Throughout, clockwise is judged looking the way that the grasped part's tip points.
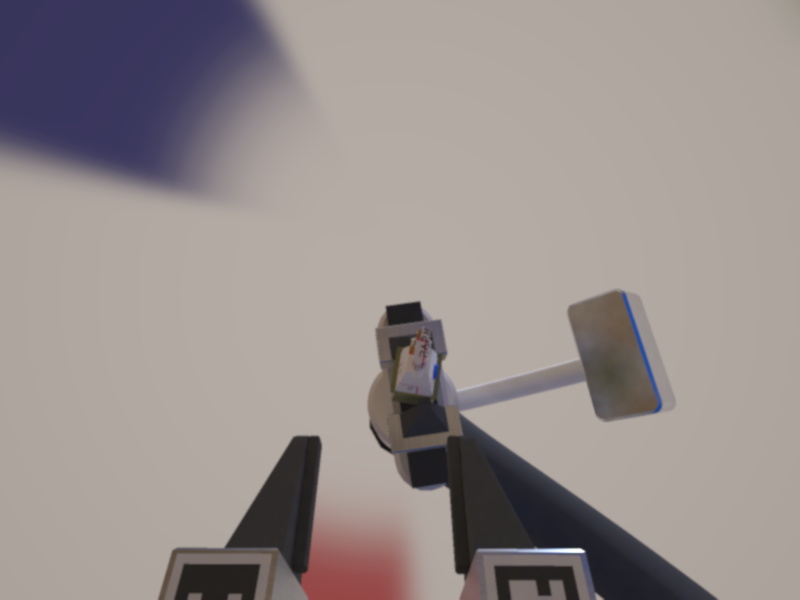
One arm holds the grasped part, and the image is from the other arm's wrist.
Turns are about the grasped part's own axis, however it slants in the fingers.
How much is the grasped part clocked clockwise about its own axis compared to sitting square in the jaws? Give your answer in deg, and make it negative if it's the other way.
-17
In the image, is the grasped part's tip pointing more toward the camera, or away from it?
toward
